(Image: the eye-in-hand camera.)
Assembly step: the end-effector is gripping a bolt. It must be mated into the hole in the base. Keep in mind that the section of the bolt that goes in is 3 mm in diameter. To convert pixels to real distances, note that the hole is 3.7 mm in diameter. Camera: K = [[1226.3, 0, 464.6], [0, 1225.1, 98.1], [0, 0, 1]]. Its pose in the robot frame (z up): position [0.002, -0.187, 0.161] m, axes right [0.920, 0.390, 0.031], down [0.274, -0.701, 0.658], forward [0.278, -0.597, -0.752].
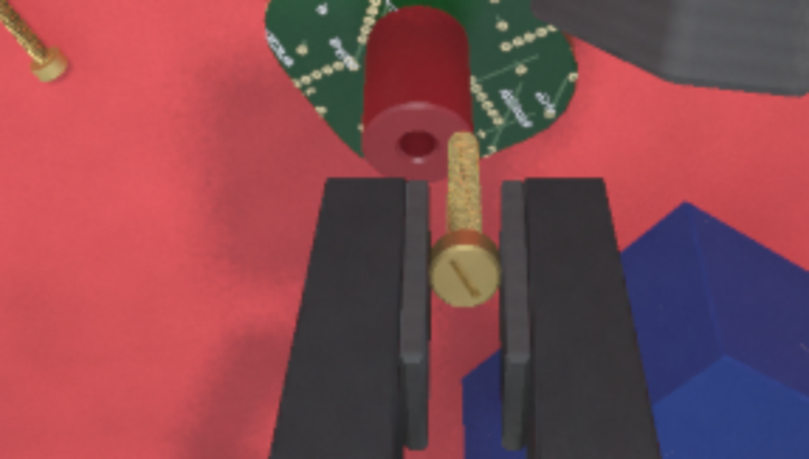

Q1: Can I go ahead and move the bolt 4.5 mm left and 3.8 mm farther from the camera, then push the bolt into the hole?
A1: Not yet. Tilt the bolt's tail end 18 deg farther from the camera, pivoting on its tip. Then make that move, and guide it straight in.

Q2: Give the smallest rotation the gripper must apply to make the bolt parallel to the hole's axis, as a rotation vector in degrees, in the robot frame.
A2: [16, 8, 0]

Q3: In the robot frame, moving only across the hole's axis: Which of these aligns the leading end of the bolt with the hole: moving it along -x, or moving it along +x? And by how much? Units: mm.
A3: 2.6 mm -x

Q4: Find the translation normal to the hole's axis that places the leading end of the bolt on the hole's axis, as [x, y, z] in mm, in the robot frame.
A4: [-2.6, -5.3, 0.0]

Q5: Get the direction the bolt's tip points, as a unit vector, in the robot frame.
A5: [0.14, -0.27, -0.95]

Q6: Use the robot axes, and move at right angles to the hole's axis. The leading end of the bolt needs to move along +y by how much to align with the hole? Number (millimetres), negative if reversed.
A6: -5.3

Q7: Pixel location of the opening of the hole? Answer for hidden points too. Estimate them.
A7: (417, 147)

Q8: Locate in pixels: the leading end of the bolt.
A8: (463, 144)

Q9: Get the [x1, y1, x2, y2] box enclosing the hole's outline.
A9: [399, 134, 436, 160]

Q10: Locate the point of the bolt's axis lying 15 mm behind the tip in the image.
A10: (464, 219)

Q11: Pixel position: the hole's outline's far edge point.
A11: (418, 160)

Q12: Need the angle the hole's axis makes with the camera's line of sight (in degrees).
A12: 43

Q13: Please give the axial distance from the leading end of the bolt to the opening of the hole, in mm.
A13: 3.7

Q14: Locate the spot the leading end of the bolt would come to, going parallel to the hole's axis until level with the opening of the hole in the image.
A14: (461, 118)

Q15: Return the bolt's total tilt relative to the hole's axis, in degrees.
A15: 18
